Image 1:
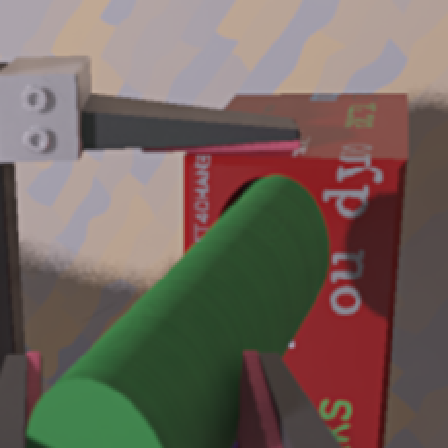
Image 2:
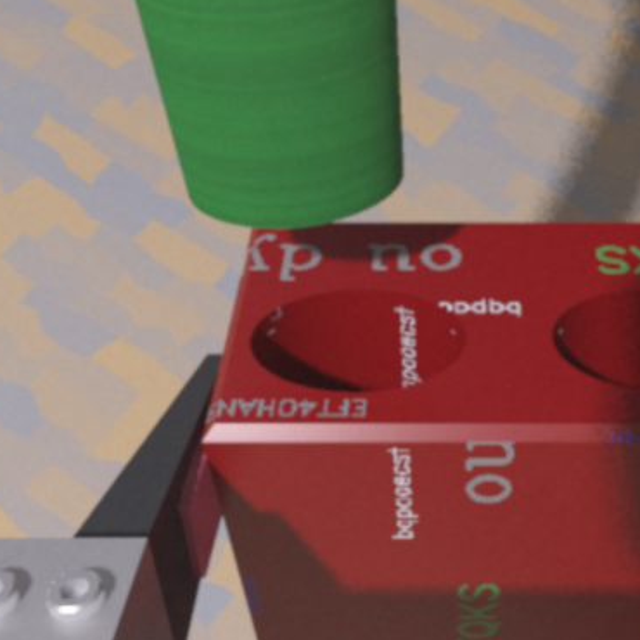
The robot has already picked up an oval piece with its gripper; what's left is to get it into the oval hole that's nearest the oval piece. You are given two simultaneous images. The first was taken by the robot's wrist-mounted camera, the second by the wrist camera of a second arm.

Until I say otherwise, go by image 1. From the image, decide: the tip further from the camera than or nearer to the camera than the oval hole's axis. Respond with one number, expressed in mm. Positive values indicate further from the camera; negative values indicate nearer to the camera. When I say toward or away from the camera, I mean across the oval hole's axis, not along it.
-8
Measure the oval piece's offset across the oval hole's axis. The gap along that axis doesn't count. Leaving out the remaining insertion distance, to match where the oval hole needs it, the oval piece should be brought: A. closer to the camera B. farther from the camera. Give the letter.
B
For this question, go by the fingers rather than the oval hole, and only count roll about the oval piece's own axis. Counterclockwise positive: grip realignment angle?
-12°
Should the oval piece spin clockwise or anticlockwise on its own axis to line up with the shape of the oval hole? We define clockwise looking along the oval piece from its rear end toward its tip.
clockwise
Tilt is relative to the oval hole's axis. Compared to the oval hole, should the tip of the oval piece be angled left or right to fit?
Left.
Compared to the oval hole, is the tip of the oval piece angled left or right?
Right.
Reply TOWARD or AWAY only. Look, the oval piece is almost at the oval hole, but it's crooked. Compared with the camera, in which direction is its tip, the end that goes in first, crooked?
TOWARD
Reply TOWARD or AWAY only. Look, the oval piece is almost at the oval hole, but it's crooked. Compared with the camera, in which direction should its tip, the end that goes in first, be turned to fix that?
AWAY
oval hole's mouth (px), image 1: (262, 245)
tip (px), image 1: (282, 245)
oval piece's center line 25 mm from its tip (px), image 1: (250, 288)
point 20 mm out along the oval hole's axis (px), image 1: (249, 276)
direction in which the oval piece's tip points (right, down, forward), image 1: [0.40, -0.38, 0.84]
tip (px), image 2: (296, 178)
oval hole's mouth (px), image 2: (358, 338)
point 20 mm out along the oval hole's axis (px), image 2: (347, 213)
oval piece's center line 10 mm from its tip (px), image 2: (286, 109)
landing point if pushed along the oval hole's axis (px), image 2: (313, 308)
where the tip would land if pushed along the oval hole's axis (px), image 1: (292, 215)
